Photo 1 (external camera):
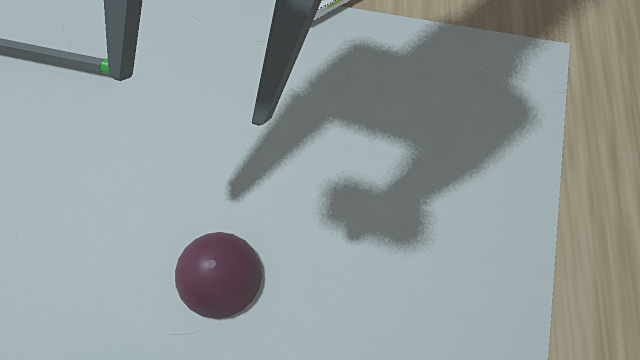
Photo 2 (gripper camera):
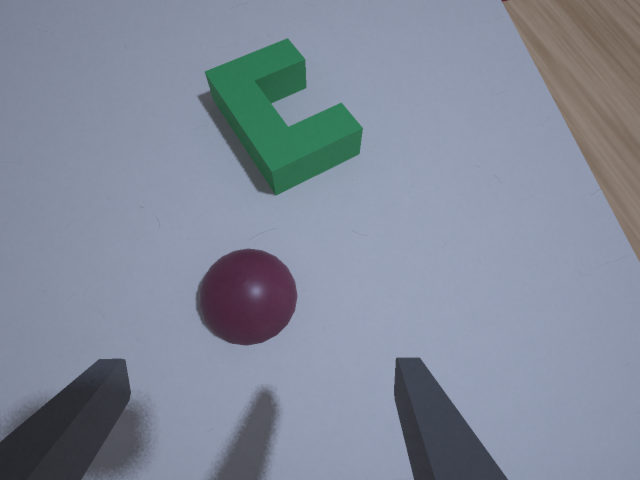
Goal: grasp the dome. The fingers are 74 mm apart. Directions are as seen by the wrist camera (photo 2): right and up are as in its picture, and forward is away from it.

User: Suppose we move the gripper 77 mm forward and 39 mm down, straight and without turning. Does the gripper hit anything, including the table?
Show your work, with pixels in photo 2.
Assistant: Path of the gripper's tip: (261, 375) to (284, 406)
Height above the table: 109 mm to 23 mm
Nothing is in the way.
Answer: No

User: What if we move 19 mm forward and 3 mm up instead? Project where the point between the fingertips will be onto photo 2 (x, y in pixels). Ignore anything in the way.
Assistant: (269, 347)

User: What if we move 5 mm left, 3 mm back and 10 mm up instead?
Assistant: (240, 341)
